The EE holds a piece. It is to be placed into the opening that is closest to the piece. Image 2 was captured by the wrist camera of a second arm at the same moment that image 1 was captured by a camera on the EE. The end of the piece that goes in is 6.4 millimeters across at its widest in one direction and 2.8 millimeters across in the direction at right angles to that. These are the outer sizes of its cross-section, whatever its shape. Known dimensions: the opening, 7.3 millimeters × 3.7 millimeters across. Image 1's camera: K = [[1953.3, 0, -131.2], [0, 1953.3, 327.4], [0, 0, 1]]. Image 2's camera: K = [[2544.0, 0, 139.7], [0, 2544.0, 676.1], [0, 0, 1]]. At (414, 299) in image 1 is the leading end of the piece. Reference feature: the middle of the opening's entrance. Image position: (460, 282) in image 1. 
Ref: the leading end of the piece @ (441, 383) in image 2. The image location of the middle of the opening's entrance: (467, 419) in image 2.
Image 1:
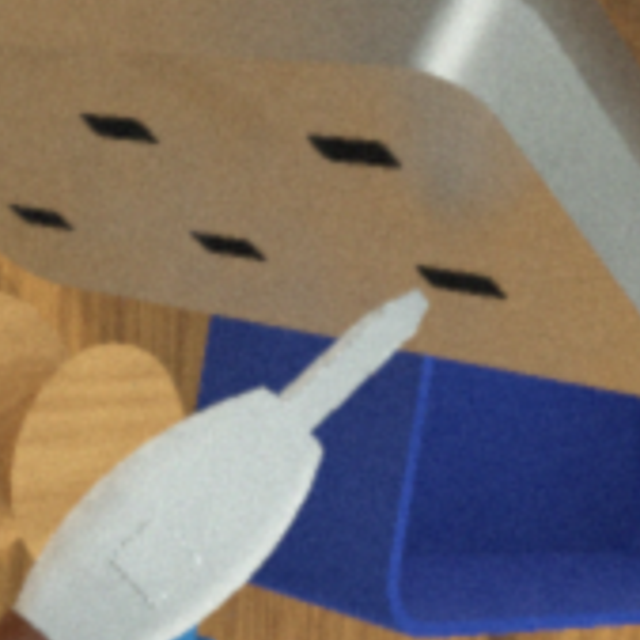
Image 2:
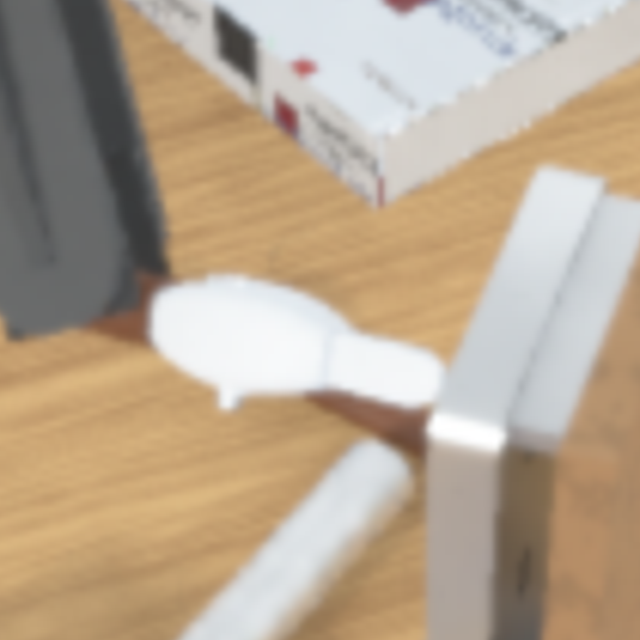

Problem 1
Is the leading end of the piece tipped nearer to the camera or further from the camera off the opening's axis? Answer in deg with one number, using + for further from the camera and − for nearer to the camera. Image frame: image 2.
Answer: -18

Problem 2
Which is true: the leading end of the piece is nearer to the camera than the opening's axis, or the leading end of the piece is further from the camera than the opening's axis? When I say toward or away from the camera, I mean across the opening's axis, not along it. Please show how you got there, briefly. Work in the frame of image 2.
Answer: Image 2: leading end at (441, 383), opening at (467, 419)
Image 1: leading end at (414, 299), opening at (460, 282)
Let g be the gap along the axis, d the offset away from image 2's camera, and s the offset downward in image 2
s ≈ -3.3 mm
In image 2 it looks 3.7 mm out along the axis: 0.98 g - 0.19 d = 3.7
In image 1 it looks -2.5 mm across the axis (right is positive): -1.0 d - 0.08 s = -2.5
Solving: g = 4.3 mm, d = 2.8 mm
So: further

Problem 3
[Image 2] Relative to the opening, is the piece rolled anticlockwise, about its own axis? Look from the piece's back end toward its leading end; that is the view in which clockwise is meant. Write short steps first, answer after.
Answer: Across its leading end, its midline runs from (439, 398) to (444, 368)
Matched to the opening, that would run from (444, 395) to (439, 372)
So it's rolled about 37° anticlockwise
So: yes

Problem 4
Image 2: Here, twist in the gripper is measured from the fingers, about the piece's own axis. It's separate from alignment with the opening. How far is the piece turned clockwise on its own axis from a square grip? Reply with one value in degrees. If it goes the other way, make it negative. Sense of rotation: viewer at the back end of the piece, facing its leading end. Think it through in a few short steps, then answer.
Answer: Across its leading end, its midline runs from (439, 398) to (444, 368)
Square in the fingers, that would run from (439, 398) to (443, 368)
So it's rolled about 2° anticlockwise
So: -2
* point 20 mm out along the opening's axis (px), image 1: (350, 500)
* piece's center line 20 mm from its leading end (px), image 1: (231, 472)
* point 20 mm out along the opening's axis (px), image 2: (299, 380)
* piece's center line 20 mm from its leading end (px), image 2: (298, 348)
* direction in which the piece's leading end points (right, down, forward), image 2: [0.78, 0.27, -0.56]
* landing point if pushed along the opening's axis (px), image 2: (478, 392)
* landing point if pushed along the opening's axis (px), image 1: (438, 253)
